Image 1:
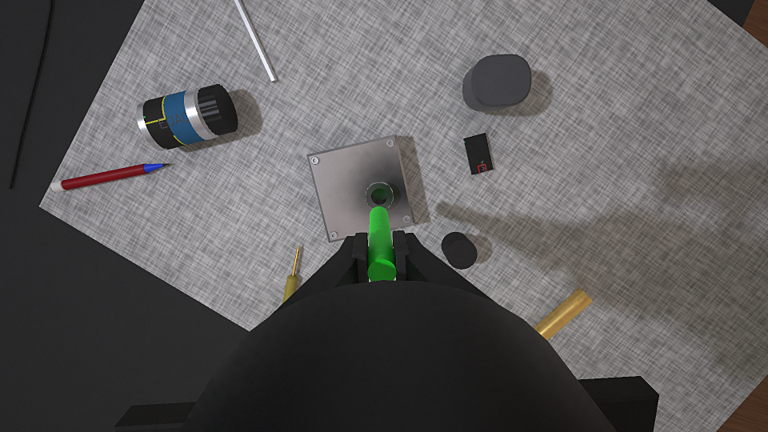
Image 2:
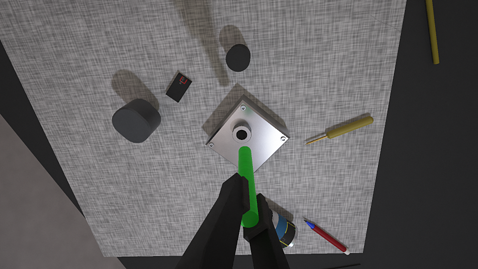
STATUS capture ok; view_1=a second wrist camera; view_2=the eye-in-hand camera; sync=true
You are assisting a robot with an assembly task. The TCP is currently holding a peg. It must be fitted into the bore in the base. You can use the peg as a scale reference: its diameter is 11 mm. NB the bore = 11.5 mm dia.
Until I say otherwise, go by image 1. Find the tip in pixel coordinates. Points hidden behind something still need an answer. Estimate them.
[378, 215]

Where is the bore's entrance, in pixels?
[379, 196]

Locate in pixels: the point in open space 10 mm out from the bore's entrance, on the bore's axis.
[379, 198]

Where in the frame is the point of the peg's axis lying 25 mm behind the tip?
[379, 227]

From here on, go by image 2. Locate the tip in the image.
[244, 151]

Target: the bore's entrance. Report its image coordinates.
[241, 134]

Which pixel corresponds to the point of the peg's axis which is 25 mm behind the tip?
[245, 165]

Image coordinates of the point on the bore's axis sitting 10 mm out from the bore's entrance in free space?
[241, 139]

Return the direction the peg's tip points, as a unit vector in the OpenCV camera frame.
[0.00, -0.35, 0.94]

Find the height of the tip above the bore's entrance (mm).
43

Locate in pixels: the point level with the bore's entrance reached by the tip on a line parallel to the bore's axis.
[246, 131]

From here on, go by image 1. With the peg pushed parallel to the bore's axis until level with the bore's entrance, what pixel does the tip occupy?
[379, 205]

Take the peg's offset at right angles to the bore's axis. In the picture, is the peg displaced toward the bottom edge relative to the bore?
Yes

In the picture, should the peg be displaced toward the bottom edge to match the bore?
No

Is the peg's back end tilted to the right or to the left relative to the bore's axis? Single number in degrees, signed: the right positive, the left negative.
1

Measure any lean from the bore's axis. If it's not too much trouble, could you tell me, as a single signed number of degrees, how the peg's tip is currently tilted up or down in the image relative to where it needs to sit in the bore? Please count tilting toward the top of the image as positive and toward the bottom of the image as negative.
+5°

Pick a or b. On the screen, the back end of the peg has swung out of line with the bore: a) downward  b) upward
a
